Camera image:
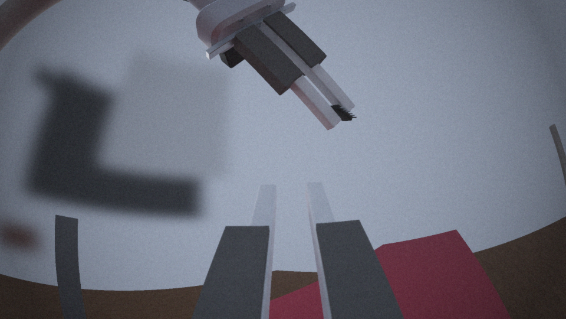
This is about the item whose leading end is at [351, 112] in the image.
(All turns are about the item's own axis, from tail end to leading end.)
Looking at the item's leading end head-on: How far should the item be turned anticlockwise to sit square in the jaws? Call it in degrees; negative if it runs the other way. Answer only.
-23
